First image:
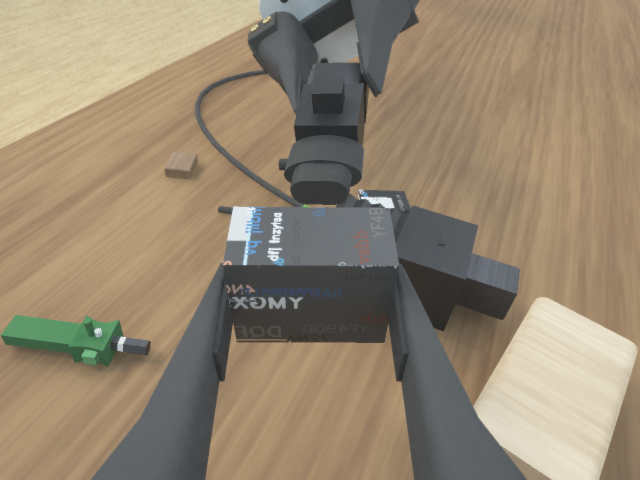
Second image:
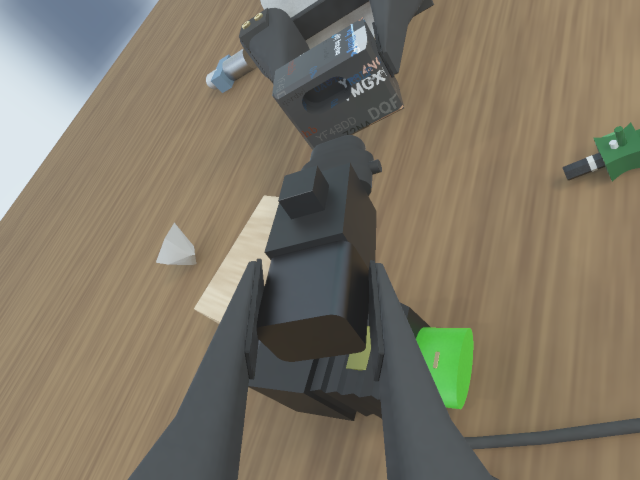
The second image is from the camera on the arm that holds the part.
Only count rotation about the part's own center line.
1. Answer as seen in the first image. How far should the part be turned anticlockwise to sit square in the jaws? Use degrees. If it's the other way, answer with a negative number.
27.4
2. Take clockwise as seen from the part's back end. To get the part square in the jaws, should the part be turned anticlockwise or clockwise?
clockwise
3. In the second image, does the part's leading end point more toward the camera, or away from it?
away
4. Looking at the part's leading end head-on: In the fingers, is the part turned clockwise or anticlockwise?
clockwise
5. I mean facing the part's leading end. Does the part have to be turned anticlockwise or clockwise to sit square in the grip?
anticlockwise
